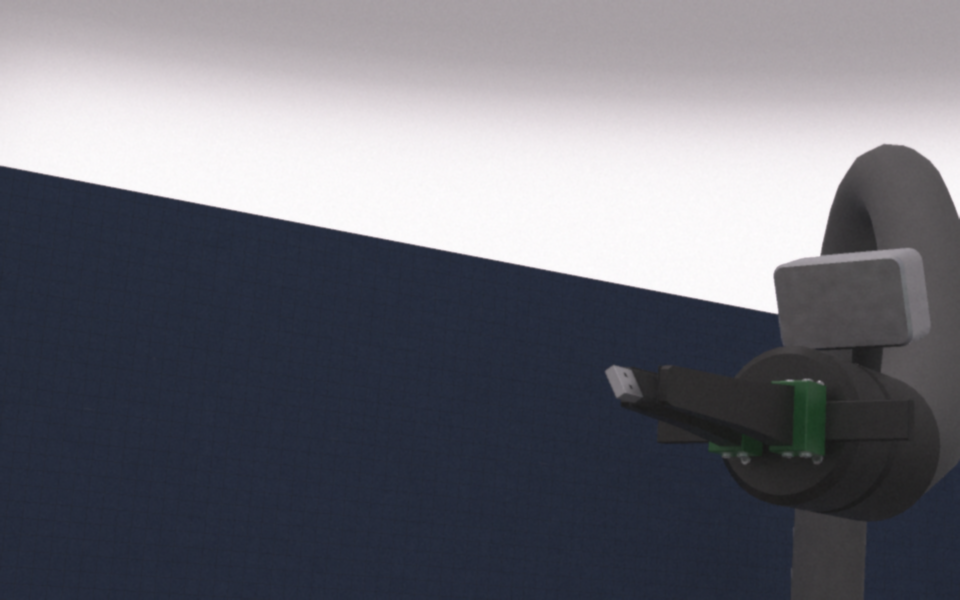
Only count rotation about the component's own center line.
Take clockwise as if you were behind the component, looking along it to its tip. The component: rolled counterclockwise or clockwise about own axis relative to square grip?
clockwise

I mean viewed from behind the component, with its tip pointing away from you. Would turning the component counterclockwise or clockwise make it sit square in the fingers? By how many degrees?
counterclockwise, 30°

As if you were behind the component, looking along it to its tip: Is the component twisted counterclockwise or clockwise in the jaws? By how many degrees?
clockwise, 30°

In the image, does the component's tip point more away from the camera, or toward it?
toward
